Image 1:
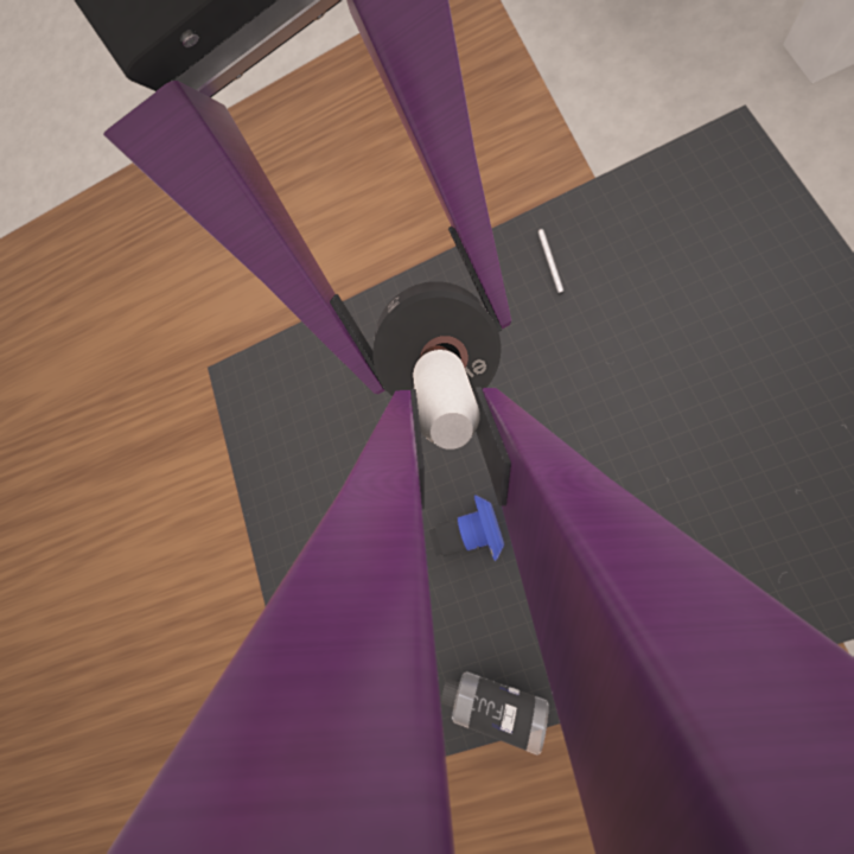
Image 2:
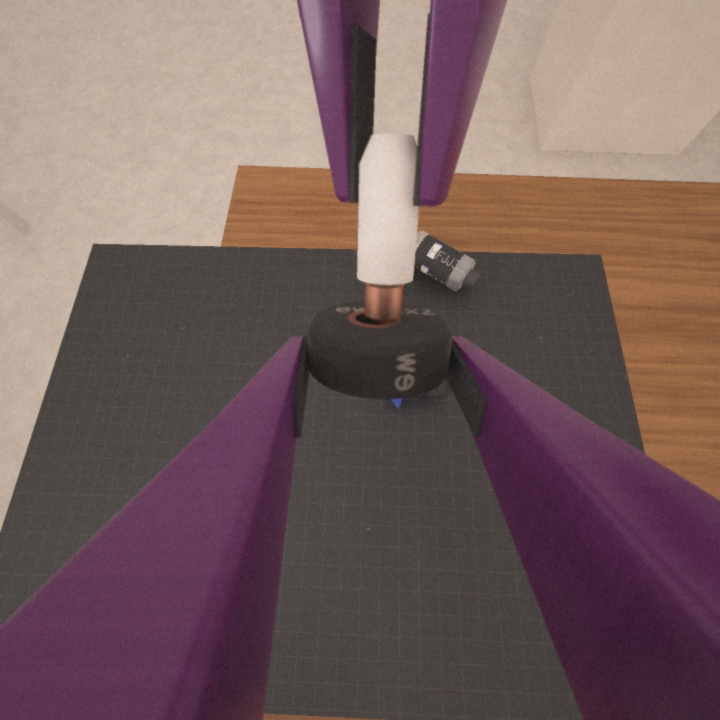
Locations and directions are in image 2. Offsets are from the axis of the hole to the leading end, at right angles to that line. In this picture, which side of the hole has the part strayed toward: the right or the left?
It has strayed toward the right.

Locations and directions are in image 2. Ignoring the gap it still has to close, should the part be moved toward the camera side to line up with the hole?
No
